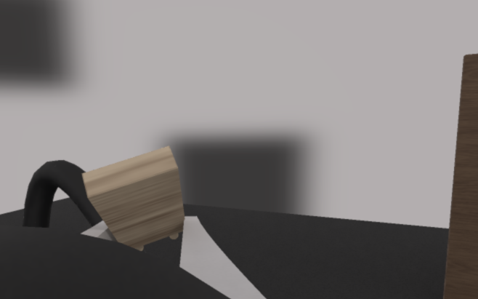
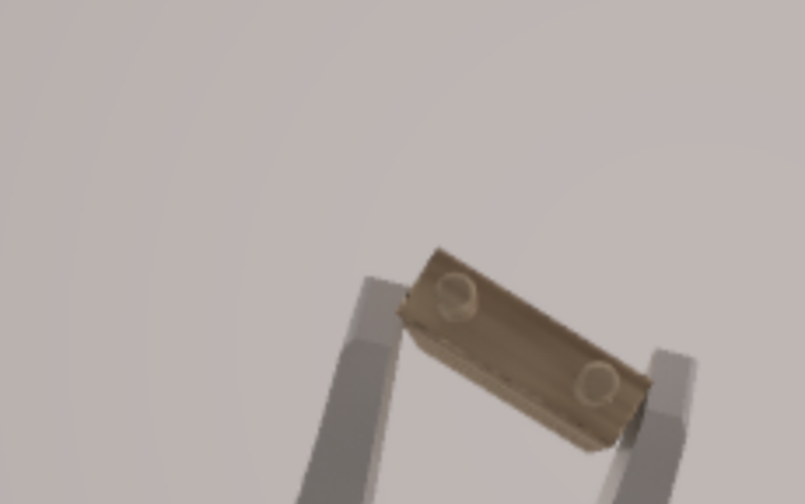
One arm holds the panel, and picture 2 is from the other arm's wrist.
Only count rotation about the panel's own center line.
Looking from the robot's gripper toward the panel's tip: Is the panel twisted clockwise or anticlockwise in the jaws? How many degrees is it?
anticlockwise, 18°

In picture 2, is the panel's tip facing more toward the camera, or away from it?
toward

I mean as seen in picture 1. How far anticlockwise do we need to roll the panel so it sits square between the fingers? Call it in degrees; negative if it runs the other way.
-18

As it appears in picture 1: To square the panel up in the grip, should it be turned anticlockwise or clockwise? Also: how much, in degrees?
clockwise, 18°

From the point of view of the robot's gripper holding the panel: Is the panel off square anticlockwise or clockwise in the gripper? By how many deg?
anticlockwise, 18°
